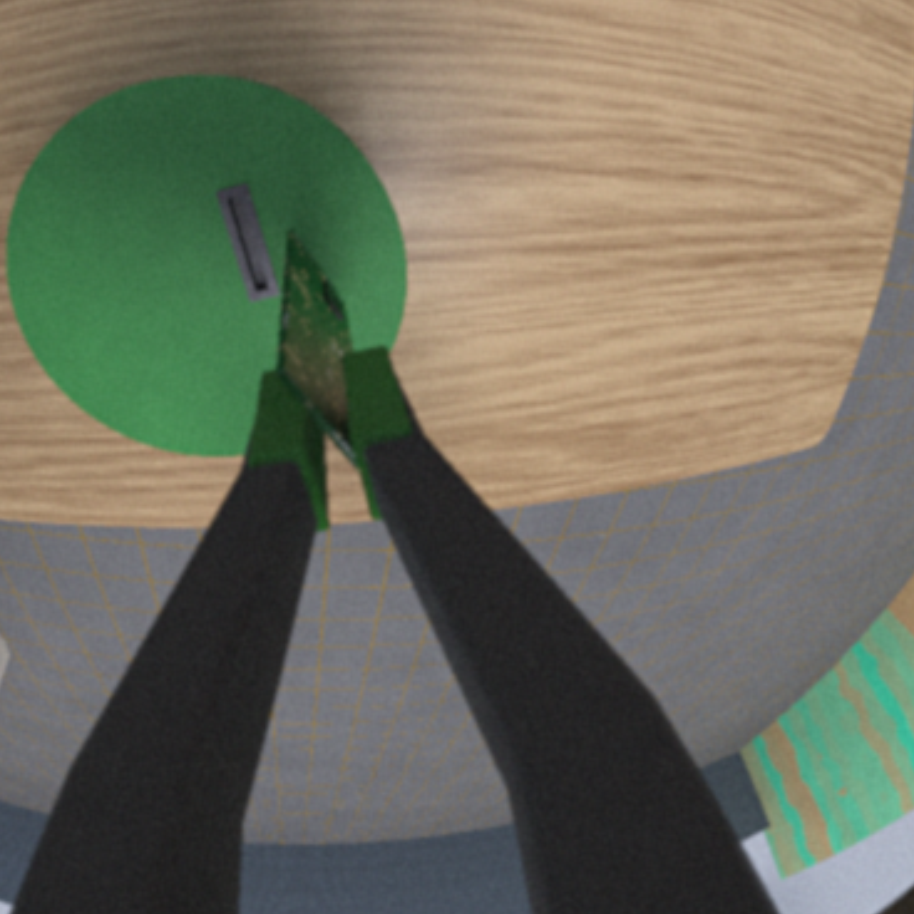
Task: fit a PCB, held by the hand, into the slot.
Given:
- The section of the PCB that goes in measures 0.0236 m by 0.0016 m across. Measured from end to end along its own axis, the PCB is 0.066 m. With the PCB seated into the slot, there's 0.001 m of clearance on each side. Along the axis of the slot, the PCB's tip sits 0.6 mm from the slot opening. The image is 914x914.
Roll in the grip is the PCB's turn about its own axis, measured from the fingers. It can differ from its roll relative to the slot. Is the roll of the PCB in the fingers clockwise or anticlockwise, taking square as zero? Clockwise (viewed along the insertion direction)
Anticlockwise
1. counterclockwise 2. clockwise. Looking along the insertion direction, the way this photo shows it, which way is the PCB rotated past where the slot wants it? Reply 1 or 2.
1
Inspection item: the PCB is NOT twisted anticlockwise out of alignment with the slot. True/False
False
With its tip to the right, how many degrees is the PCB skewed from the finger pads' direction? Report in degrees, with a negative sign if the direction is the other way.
0
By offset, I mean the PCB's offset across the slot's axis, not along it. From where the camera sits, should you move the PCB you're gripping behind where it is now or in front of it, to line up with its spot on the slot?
In front
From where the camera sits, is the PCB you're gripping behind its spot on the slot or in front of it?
Behind
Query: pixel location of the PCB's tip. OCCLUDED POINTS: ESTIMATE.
(316, 267)
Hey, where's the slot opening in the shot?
(248, 244)
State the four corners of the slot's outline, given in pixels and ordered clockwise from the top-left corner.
(226, 198), (240, 194), (269, 289), (255, 292)
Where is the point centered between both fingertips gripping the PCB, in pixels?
(333, 397)
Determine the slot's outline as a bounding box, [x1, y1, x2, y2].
[226, 194, 269, 292]
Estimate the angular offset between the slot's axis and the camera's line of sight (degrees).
19 degrees
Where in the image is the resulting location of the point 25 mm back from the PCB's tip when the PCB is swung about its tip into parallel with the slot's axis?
(319, 309)
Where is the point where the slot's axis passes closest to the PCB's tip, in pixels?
(248, 245)
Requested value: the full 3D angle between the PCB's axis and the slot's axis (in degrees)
0 degrees
